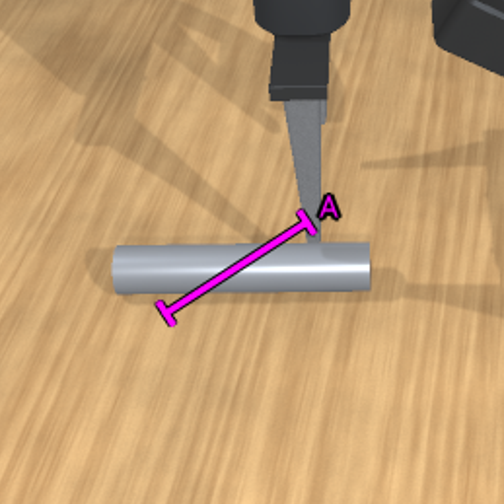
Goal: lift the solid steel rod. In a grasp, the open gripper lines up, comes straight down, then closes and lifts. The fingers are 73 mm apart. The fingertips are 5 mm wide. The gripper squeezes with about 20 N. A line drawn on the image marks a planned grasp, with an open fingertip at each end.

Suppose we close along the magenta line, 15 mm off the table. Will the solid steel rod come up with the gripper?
No
